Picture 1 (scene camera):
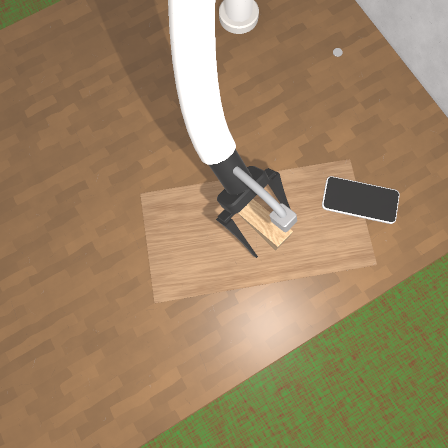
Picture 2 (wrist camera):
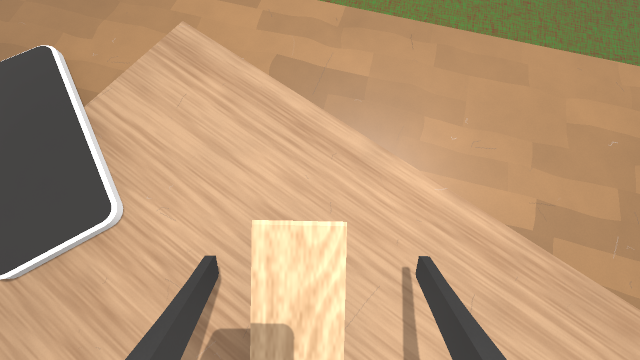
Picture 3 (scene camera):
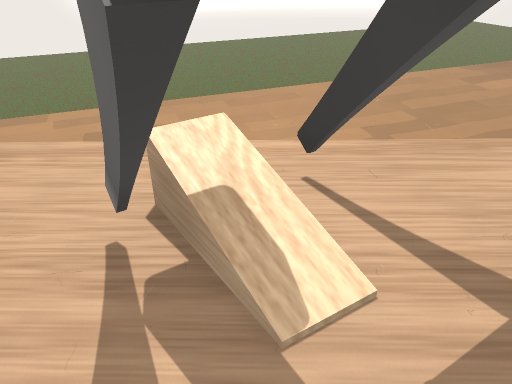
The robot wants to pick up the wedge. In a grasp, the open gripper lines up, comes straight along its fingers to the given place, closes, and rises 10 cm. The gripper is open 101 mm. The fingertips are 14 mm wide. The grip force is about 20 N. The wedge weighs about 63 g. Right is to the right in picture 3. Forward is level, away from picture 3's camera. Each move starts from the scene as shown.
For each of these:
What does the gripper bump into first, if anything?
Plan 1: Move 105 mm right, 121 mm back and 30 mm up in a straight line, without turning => Nothing
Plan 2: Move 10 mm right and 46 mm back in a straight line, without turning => Nothing
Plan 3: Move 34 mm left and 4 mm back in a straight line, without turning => Nothing
